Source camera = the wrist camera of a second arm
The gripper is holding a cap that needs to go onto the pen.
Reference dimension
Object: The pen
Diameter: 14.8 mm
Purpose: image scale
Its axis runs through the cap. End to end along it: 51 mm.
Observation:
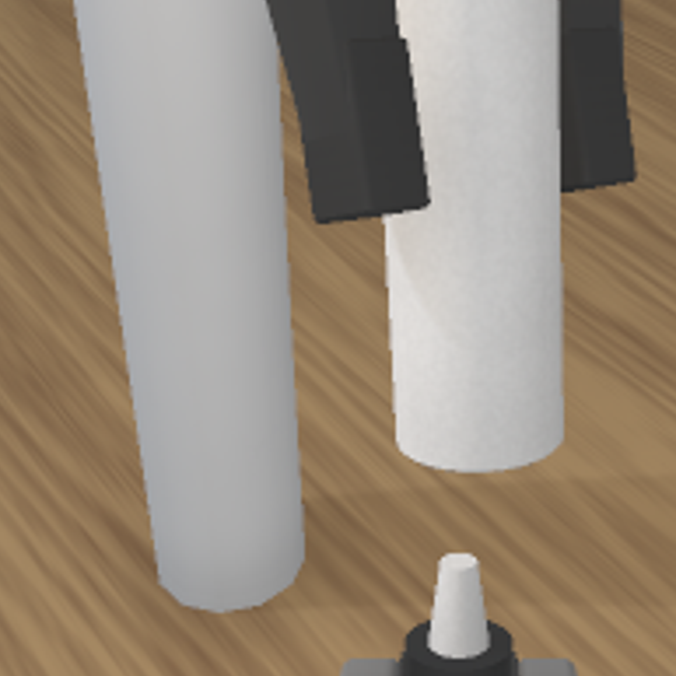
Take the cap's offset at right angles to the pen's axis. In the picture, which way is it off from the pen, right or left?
right
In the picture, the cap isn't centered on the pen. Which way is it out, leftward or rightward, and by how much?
Rightward, 2.4 mm
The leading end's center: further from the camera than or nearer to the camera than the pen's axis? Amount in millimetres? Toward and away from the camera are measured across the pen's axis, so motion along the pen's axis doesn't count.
nearer, 7.5 mm
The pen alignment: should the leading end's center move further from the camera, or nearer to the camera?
further
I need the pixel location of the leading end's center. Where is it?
(479, 438)
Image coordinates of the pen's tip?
(458, 560)
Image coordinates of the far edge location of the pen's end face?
(458, 552)
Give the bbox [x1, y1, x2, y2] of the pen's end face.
[440, 552, 477, 569]
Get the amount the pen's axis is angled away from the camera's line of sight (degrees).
63°
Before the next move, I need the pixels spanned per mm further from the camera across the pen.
3.8
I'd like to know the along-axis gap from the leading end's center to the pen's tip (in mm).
18.9 mm
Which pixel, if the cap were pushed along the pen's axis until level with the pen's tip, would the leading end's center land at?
(479, 590)
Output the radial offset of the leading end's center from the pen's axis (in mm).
7.9 mm
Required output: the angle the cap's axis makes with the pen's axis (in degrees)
3°
